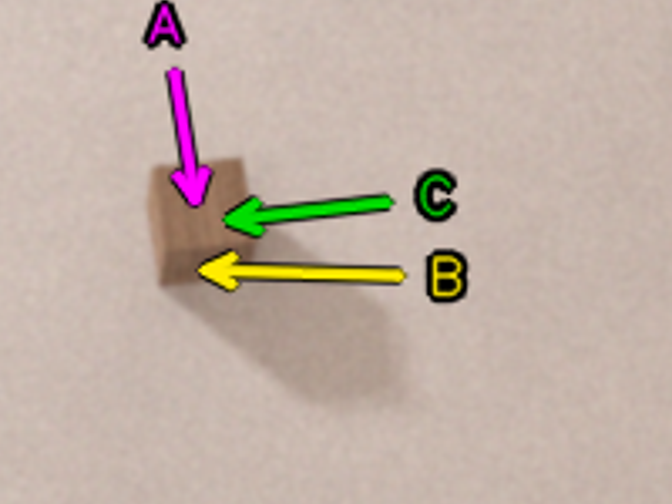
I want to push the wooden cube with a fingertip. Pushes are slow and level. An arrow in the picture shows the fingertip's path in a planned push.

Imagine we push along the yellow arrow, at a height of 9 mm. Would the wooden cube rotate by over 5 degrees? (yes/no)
yes

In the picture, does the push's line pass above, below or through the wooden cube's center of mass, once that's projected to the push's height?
Below it

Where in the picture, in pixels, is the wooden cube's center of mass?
(200, 222)

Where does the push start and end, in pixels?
From (399, 275) to (205, 270)
